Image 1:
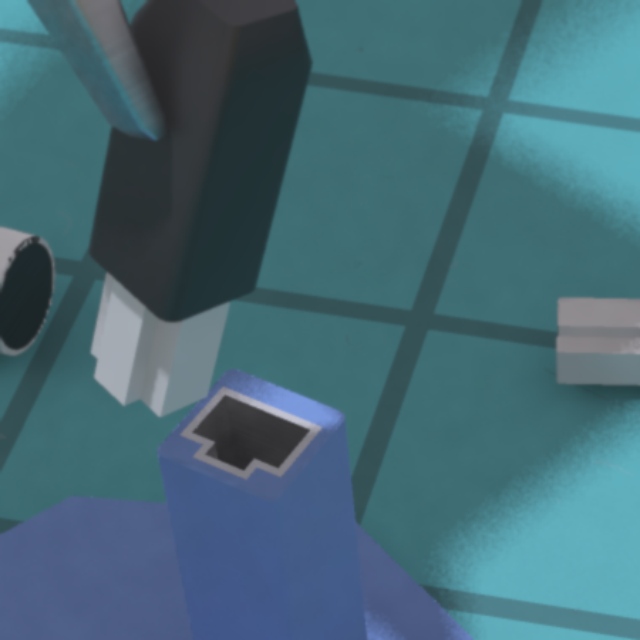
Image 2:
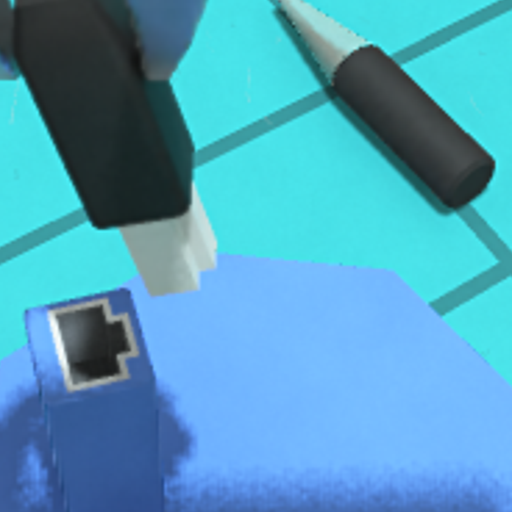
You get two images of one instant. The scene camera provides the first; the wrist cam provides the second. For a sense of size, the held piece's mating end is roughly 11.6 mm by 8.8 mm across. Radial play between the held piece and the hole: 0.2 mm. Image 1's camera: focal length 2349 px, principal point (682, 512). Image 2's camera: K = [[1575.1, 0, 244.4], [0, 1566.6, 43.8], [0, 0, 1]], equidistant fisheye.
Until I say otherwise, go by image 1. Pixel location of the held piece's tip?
(148, 376)
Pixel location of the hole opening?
(251, 431)
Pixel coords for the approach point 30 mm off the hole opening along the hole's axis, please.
(224, 243)
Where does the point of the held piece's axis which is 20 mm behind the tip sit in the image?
(180, 235)
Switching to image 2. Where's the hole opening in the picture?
(87, 344)
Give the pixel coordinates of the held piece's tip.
(176, 262)
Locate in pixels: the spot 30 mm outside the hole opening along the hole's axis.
(70, 226)
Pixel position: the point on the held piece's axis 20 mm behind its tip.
(132, 159)
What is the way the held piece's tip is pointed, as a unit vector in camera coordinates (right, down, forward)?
[0.24, 0.74, 0.63]
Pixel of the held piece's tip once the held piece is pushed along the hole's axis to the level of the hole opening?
(180, 337)
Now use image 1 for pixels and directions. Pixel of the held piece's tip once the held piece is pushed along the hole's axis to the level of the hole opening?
(171, 497)
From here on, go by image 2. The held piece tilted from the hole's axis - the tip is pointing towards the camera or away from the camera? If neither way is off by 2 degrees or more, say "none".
Towards
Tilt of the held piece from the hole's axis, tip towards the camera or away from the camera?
Towards
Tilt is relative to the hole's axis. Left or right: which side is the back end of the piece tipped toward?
Left
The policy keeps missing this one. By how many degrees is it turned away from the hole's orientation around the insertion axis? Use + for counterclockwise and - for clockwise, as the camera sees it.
-16°
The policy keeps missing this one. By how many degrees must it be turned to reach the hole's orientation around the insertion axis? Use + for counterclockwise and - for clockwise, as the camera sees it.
16°
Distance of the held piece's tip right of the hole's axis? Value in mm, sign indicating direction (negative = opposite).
13.3
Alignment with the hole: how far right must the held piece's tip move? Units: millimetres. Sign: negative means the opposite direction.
-13.3
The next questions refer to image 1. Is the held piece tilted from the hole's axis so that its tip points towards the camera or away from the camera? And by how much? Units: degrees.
1 degree towards
